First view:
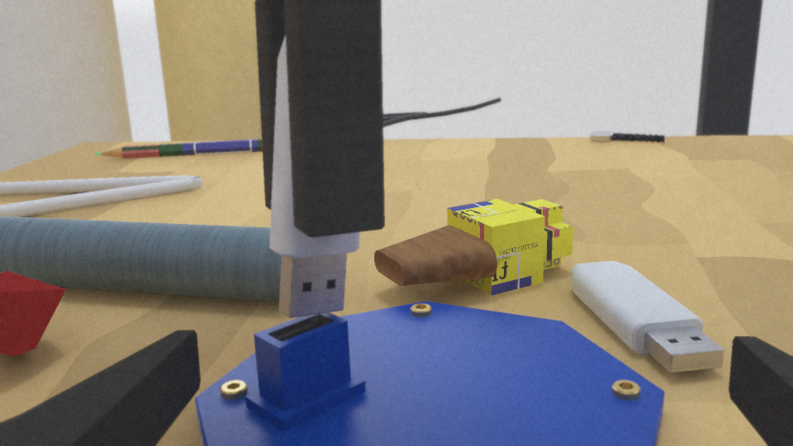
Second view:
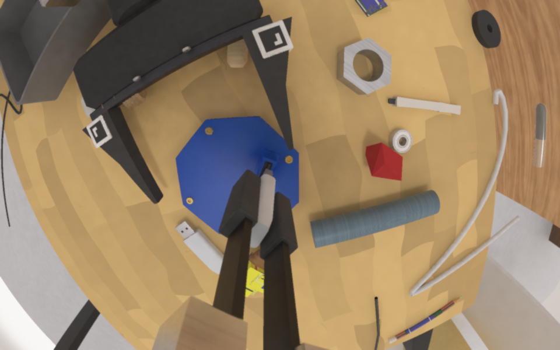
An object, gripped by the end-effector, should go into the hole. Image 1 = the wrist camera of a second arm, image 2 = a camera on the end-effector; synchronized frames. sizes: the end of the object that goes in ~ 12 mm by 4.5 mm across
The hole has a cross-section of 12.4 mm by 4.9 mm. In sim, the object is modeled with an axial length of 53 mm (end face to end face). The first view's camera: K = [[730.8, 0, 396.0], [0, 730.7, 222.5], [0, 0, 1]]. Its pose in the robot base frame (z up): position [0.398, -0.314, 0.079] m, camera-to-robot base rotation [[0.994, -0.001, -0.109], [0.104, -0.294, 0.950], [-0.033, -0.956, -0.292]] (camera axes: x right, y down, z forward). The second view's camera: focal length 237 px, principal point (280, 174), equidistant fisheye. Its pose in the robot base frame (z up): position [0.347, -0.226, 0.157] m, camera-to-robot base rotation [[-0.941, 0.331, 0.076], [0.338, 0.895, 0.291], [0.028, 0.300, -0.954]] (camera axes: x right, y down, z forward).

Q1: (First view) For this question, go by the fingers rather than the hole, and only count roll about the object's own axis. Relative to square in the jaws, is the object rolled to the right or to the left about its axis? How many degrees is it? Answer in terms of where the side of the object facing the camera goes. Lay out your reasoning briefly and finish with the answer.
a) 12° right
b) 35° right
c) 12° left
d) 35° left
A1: Across its tip, its midline runs from (283, 315) to (338, 307)
Square in the fingers, that would run from (281, 313) to (340, 309)
So it's rolled about 12° to the right
So: a
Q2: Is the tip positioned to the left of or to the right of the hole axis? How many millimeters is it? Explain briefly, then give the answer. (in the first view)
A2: Tip at (311, 311), hole at (301, 327)
Gap along the axis ≈ 1.9 mm
Pushed straight in, it lands at (312, 320)
Its miss has a component of 11.4 px to the right
Scale that way ≈ 5.27 px/mm
Offset = 11.4 / 5.27 = 2.2 mm
So: 2.2 mm right
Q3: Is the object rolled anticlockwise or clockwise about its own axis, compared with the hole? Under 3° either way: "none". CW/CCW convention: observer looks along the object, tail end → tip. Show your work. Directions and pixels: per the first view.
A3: Across its tip, its midline runs from (283, 315) to (338, 307)
Matched to the hole, that would run from (285, 316) to (335, 306)
So it's rolled about 7° clockwise
So: Clockwise
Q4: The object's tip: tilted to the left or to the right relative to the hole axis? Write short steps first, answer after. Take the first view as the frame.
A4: Tip at (311, 311)
10 mm back along its center line: (314, 260)
If it were straight, that would be at (308, 262)
The difference has a component of 6.5 px to the right
At about 5.32 px/mm, that's 6.5 / 5.32 = 1.2 mm
Its tail end leans asin(1.2 / 10) = 7° that way, so its tip points to the left
So: Left
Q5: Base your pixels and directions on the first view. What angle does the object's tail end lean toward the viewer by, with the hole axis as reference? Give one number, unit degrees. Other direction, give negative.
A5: -5
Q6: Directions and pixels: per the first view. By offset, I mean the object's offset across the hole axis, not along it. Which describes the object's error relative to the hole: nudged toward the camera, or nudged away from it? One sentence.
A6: It's nudged away from the camera.
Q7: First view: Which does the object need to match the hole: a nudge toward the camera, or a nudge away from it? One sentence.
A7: It needs a nudge toward the camera.
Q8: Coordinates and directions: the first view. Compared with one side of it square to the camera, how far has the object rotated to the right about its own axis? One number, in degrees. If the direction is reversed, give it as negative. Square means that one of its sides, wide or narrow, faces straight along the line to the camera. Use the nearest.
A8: 31
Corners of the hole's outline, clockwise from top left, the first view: (266, 333), (319, 313), (334, 320), (281, 341)
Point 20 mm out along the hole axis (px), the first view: (293, 226)
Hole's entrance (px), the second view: (265, 171)
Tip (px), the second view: (265, 177)
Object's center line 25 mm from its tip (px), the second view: (261, 199)
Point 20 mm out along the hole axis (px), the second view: (264, 182)
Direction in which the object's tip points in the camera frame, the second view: [0.02, -0.44, 0.90]
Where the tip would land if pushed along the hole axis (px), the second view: (265, 176)
